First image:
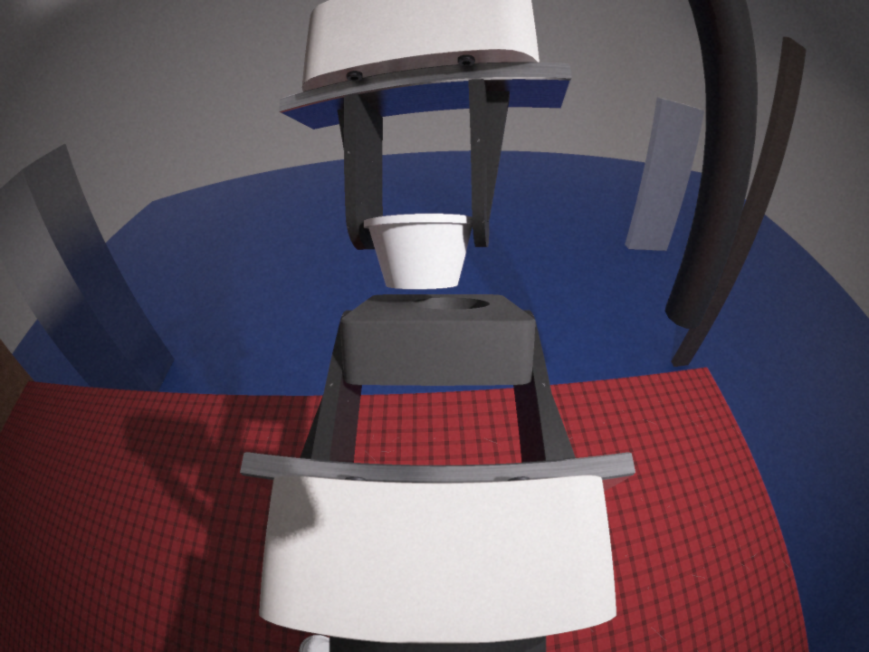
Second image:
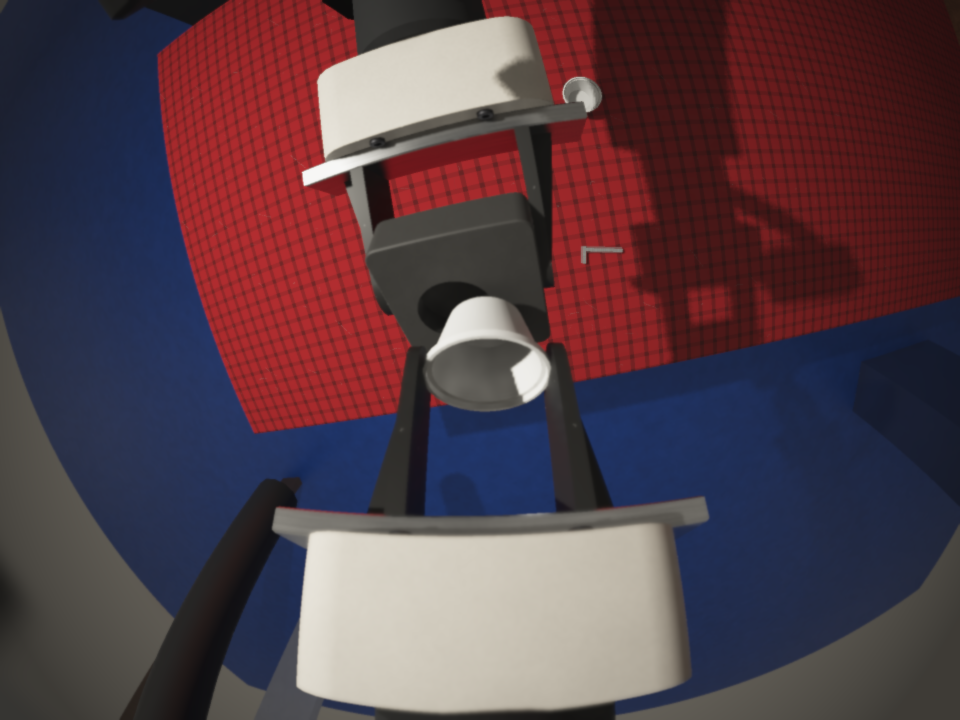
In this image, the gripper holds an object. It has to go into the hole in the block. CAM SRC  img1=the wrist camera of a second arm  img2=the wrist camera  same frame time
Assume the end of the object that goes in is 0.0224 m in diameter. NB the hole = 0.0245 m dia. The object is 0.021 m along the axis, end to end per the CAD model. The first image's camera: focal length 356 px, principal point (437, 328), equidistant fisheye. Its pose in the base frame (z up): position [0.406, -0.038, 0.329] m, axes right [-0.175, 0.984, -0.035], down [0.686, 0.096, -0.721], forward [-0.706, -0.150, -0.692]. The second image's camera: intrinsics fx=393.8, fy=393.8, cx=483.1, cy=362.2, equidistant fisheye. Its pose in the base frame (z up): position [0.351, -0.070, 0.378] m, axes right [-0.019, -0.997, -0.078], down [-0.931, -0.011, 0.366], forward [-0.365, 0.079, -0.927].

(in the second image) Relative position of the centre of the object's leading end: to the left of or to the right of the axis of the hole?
right

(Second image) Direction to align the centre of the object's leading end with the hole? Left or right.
left
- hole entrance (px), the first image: (450, 302)
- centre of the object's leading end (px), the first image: (421, 284)
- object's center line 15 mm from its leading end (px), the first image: (421, 237)
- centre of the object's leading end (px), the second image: (485, 323)
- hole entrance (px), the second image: (455, 310)
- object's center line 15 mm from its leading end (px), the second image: (486, 362)
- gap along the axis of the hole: 0.53 cm
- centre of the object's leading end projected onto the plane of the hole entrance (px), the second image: (485, 311)
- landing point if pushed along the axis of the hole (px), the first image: (421, 301)
